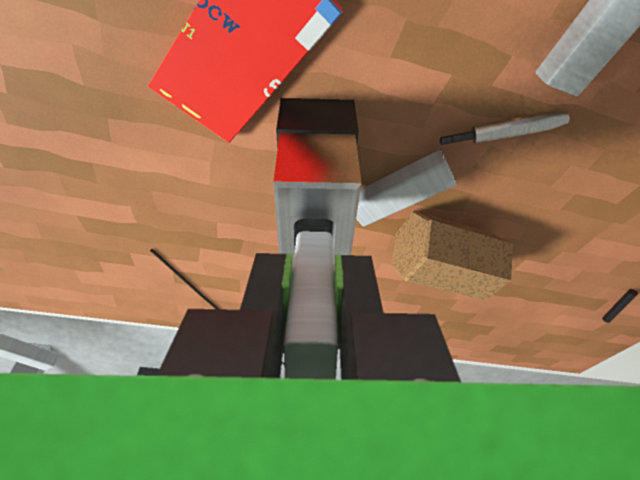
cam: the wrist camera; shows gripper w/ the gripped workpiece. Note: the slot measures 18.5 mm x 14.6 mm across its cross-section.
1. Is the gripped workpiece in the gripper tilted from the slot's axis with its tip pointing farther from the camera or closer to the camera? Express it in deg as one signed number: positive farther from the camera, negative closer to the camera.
17

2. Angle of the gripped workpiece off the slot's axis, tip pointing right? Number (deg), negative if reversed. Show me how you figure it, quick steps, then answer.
Tip at (314, 251)
30 mm back along its center line: (312, 312)
If it were straight, that would be at (313, 332)
The difference has a component of 1.6 px left
At about 3.64 px/mm, that's 1.6 / 3.64 = 0.4 mm
Its back end leans asin(0.4 / 30) = 1° that way, so its tip points right
=> 1

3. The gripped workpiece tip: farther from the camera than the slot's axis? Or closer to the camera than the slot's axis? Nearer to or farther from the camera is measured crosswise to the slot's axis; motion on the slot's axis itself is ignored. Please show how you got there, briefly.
Tip at (314, 251), slot at (314, 237)
Gap along the axis ≈ 7.9 mm
Pushed straight in, it lands at (314, 234)
Its miss has a component of 2.7 px closer to the camera
Scale that way ≈ 1.94 px/mm
Offset = 2.7 / 1.94 = 1.4 mm
=> Closer
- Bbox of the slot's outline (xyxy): [293, 218, 336, 254]
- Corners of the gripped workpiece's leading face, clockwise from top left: (296, 231), (332, 231), (331, 271), (297, 270)
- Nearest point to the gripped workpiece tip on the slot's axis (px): (314, 254)
